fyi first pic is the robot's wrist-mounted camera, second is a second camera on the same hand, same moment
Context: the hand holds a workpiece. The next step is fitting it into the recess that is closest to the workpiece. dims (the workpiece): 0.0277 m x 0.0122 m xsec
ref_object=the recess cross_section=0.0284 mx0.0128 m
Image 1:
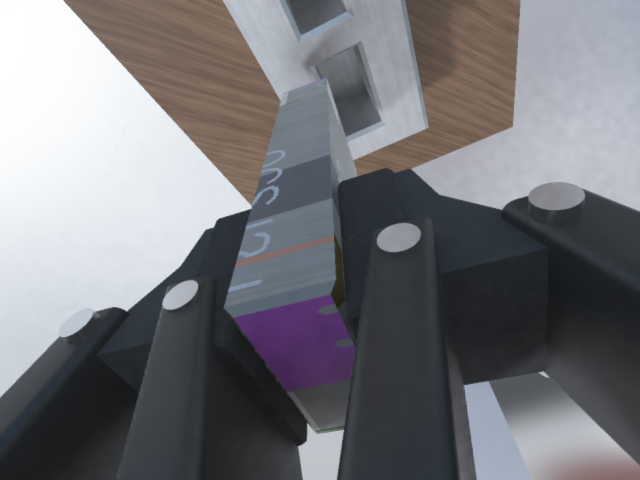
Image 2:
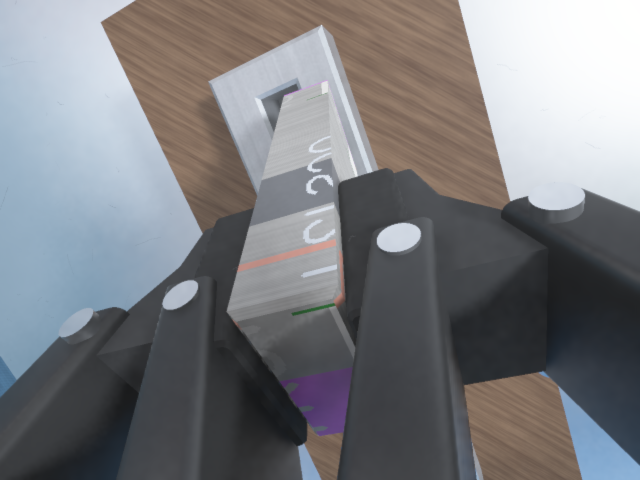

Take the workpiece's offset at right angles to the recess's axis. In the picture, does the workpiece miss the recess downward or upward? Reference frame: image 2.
It misses upward in the picture.
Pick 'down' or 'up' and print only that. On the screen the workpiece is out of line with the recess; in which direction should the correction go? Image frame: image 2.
down
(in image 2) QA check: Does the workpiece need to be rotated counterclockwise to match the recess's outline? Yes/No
Yes
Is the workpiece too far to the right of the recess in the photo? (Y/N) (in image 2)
Y
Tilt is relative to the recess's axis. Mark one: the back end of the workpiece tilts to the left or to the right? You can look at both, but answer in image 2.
right
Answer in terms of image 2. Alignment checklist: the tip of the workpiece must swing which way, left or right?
right
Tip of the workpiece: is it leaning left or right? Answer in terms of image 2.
Left.
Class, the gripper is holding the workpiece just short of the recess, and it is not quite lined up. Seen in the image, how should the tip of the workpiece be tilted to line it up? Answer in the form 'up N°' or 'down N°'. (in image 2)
down 17°
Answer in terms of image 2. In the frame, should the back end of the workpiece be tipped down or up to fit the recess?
up
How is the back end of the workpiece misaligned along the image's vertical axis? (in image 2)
Tilted down
